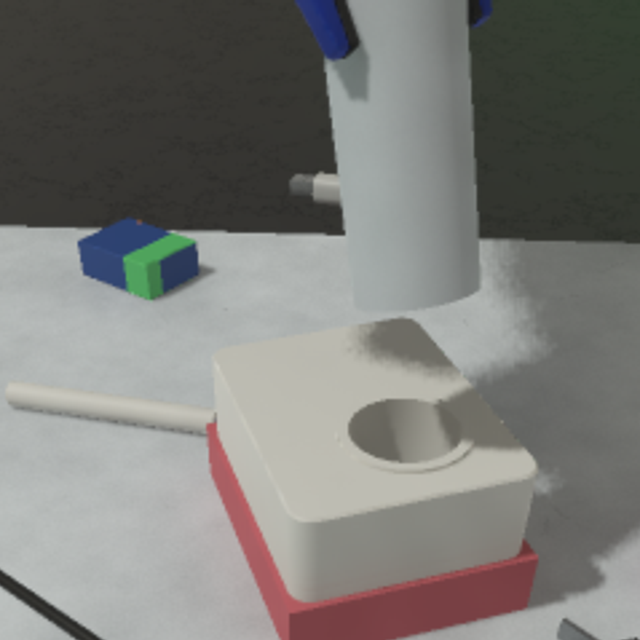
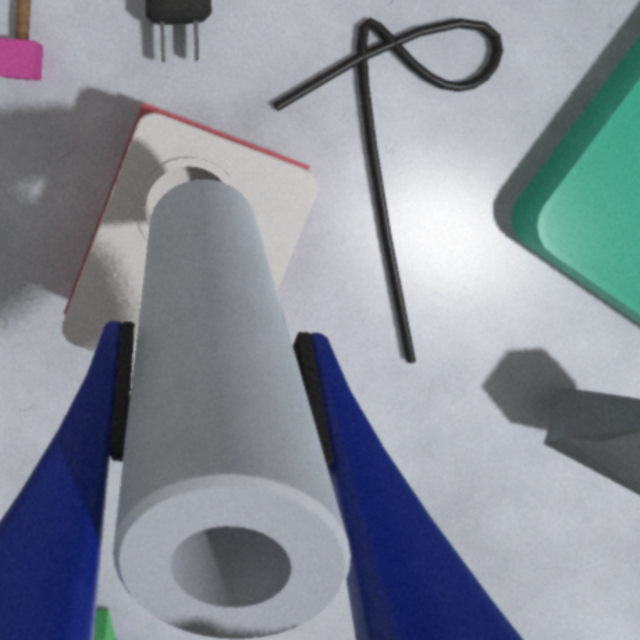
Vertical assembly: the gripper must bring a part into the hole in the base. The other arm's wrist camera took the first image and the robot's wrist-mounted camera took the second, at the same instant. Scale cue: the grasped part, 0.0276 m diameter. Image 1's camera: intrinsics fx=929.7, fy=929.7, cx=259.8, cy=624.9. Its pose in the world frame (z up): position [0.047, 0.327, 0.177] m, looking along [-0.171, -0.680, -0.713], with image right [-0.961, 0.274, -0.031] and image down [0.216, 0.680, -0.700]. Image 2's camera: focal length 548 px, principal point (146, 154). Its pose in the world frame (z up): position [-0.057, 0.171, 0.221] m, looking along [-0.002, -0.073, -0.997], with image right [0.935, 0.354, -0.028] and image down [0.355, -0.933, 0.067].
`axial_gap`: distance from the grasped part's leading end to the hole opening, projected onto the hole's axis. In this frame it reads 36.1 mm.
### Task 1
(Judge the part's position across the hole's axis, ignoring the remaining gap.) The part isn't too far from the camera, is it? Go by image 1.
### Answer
No, it isn't.
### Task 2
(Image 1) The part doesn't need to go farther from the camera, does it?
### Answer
Yes, it does.
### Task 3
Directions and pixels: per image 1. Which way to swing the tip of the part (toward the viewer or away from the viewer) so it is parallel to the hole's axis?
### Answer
away
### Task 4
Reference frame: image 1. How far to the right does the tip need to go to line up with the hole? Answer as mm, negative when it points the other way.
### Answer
0
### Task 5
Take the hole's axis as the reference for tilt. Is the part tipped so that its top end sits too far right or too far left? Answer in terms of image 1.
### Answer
left
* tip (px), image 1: (416, 294)
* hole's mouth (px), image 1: (405, 429)
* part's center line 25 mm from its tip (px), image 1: (405, 169)
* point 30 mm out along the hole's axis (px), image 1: (415, 316)
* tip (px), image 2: (202, 228)
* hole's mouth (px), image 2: (189, 209)
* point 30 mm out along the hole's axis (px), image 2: (194, 228)
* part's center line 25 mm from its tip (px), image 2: (207, 283)
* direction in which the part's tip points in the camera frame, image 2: [0.06, -0.35, 0.94]
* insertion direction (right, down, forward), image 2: [0.03, -0.07, 1.00]
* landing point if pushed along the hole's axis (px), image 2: (194, 206)
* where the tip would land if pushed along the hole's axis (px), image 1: (403, 434)
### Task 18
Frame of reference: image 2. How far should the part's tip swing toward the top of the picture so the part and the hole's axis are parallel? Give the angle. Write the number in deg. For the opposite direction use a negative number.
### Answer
-16
